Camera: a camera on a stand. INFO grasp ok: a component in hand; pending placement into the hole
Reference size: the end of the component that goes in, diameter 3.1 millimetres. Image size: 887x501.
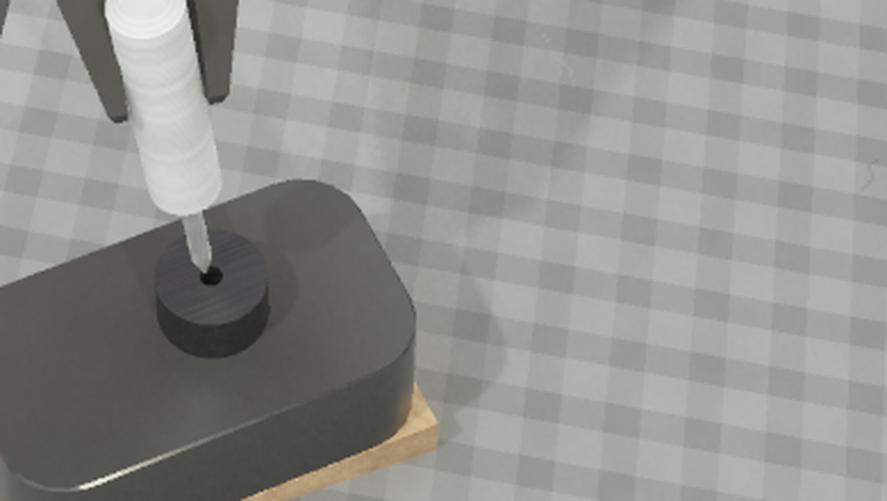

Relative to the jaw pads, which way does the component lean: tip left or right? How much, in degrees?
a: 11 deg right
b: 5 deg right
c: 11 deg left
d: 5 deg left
b
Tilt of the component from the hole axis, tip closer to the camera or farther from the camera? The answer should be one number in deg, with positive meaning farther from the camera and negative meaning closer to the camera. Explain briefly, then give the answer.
Tip at (205, 272)
50 mm back along its center line: (163, 87)
If it were straight, that would be at (194, 73)
The difference has a component of 11.5 px closer to the camera
At about 5.93 px/mm, that's 11.5 / 5.93 = 1.9 mm
Its back end leans asin(1.9 / 50) = 2° that way, so its tip points farther from the camera
Final answer: +2
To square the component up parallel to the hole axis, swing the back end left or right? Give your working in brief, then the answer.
Tip at (205, 272)
50 mm back along its center line: (163, 87)
If it were straight, that would be at (194, 73)
The difference has a component of 31.5 px left
At about 7.35 px/mm, that's 31.5 / 7.35 = 4.3 mm
Its back end leans asin(4.3 / 50) = 5° that way, so its tip points right
Final answer: Right
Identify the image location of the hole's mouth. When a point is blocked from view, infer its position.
(211, 276)
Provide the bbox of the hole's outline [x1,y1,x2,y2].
[199, 266, 222, 286]
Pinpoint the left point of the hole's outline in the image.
(199, 276)
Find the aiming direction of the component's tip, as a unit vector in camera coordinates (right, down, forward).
[0.15, 0.57, 0.81]
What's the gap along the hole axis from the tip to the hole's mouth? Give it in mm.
0.2 mm
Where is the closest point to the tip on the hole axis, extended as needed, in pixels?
(211, 275)
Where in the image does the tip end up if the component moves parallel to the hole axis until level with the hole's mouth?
(205, 272)
